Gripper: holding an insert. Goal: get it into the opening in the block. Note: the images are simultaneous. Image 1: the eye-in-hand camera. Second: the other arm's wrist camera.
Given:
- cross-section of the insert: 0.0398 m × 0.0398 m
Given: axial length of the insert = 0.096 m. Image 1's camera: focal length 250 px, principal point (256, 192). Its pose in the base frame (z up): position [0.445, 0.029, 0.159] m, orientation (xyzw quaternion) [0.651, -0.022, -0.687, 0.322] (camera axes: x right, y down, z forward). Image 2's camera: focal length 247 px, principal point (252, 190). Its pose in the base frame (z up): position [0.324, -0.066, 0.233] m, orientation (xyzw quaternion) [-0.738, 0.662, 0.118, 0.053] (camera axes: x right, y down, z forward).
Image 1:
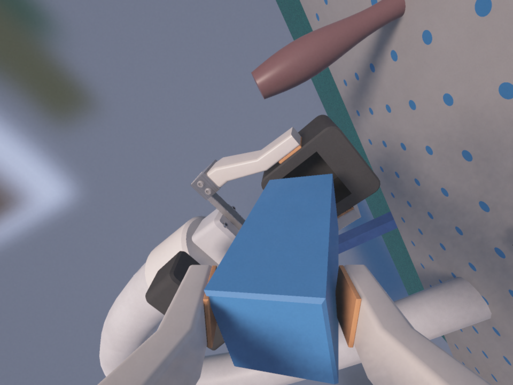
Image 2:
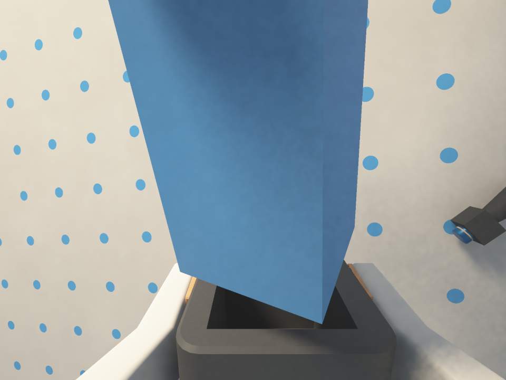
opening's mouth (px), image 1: (310, 190)
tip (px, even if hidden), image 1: (304, 203)
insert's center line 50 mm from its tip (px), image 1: (292, 251)
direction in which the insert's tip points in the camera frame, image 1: [0.28, -0.44, 0.86]
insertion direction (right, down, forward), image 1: [0.11, -0.43, 0.90]
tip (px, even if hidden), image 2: (274, 251)
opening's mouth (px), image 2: (275, 283)
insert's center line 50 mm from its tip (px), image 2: (259, 71)
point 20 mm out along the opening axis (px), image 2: (276, 229)
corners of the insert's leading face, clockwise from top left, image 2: (186, 273), (251, 214), (349, 231), (317, 321)
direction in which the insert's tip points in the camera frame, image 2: [0.10, 0.92, 0.37]
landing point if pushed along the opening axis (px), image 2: (273, 294)
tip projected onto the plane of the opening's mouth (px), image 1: (303, 193)

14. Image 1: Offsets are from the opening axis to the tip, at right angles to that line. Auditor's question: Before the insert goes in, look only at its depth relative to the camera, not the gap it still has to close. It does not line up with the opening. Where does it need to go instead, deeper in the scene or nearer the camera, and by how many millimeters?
Nearer the camera, 1.9 mm

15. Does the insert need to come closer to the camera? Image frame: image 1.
Yes.

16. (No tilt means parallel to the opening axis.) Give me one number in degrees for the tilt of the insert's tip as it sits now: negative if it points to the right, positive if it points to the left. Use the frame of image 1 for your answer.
-10°

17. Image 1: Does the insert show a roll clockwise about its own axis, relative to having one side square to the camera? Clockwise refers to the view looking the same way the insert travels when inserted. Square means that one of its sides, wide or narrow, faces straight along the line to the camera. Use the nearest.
no

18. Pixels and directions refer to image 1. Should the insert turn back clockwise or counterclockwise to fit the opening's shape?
counterclockwise

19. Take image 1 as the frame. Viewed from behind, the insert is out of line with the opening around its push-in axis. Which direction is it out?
Clockwise

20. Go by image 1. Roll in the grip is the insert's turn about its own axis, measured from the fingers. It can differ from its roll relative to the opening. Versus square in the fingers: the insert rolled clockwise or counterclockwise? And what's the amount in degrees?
counterclockwise, 13°

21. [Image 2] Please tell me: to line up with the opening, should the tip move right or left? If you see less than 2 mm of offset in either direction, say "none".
none
